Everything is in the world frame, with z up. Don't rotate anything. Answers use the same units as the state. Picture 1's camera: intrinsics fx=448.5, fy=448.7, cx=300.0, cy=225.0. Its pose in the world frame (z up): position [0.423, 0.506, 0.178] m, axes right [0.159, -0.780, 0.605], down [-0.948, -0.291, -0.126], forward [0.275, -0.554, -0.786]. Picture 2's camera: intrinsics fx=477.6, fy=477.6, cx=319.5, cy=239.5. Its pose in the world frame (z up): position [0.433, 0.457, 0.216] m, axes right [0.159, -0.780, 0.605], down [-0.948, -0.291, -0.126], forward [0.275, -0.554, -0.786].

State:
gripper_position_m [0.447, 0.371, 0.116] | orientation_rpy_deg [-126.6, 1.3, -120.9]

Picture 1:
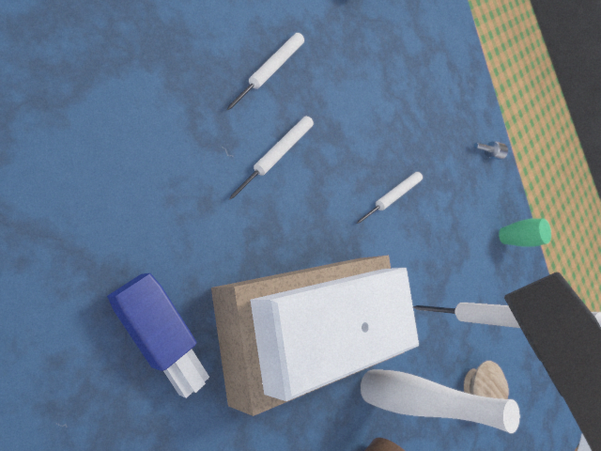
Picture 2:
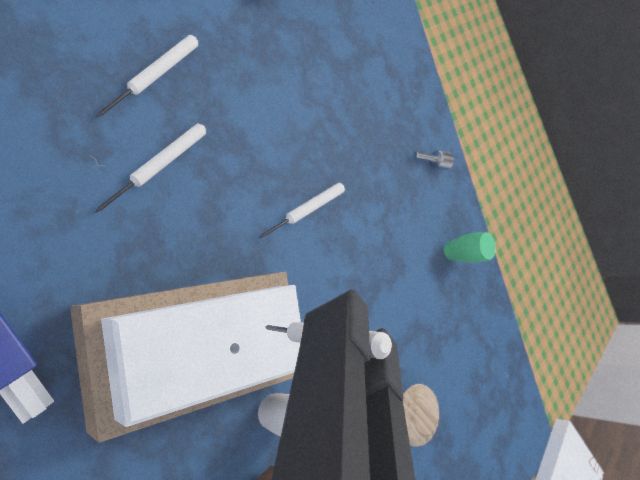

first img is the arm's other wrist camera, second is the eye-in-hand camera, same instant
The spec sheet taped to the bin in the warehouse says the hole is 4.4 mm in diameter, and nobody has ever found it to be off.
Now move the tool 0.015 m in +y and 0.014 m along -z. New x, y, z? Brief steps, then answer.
Now at [0.447, 0.371, 0.116]
Move by [0.000, 0.015, -0.014]
x: 0.447 + 0.000 = 0.447
y: 0.371 + 0.015 = 0.386
z: 0.116 - 0.014 = 0.102
Final answer: [0.447, 0.386, 0.102]

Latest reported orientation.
[-126.6, 1.3, -120.9]
